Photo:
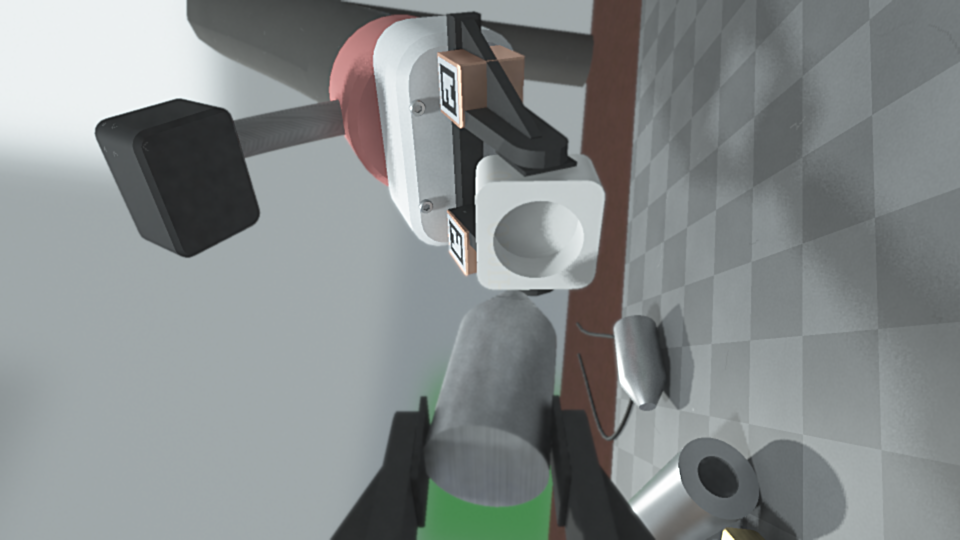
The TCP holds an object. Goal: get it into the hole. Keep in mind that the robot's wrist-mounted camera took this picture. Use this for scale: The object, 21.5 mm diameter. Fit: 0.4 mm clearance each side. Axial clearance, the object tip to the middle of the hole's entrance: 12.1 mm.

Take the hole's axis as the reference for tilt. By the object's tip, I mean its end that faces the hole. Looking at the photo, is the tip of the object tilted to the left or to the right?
To the right.
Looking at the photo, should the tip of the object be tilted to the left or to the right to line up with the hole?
To the left.
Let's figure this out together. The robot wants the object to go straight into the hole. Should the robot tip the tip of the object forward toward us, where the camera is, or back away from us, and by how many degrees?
Forward toward us, 1.7 degrees.
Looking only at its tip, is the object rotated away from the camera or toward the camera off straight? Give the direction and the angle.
Away from the camera, 1.7°
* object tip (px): (513, 302)
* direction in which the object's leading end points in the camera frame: [0.16, -0.56, 0.82]
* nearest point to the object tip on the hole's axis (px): (542, 269)
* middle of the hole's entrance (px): (538, 241)
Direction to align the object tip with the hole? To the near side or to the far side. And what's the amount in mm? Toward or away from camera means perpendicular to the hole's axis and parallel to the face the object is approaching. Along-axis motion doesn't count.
9 mm to the near side
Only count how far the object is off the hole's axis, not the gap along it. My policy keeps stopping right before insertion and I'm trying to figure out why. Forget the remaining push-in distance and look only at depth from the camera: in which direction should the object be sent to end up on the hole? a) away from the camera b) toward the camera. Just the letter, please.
b
